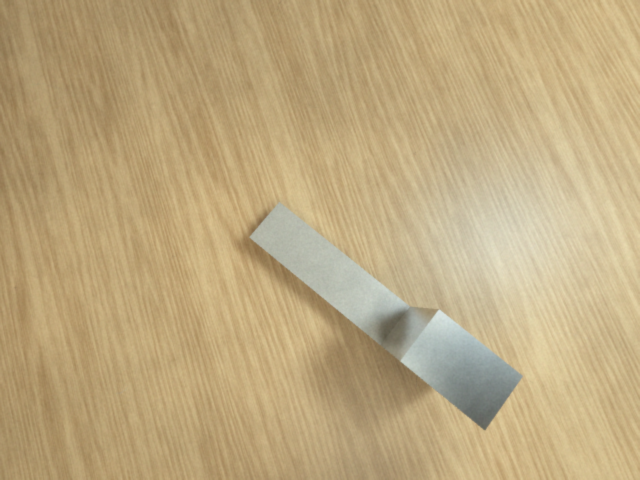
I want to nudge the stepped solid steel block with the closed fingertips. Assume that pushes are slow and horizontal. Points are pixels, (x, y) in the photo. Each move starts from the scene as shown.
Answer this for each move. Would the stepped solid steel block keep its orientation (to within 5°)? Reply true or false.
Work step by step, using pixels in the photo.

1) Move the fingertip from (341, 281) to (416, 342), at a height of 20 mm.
Center of mass: (394, 323)
The line of the push goes through the center of mass.
That leaves almost no lever to turn it.
Answer: true

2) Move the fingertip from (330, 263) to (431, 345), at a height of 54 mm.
Center of mass: (394, 323)
Looking along the push, its line passes 1 mm left of the center of mass.
That leaves almost no lever to turn it.
Answer: true

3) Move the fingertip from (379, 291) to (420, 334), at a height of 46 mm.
Center of mass: (394, 323)
Looking along the push, its line passes 3 mm left of the center of mass.
That leaves almost no lever to turn it.
Answer: true

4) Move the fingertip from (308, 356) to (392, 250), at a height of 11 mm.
Center of mass: (394, 323)
Looking along the push, its line passes 23 mm left of the center of mass.
Pushing on the left turns it clockwise.
Answer: false

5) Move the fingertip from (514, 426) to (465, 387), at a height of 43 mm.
Center of mass: (394, 323)
Looking along the push, its line passes 3 mm left of the center of mass.
That leaves almost no lever to turn it.
Answer: true

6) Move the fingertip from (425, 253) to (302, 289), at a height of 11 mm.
Center of mass: (394, 323)
Looking along the push, its line passes 30 mm right of the center of mass.
Pushing on the right turns it counterclockwise.
Answer: false
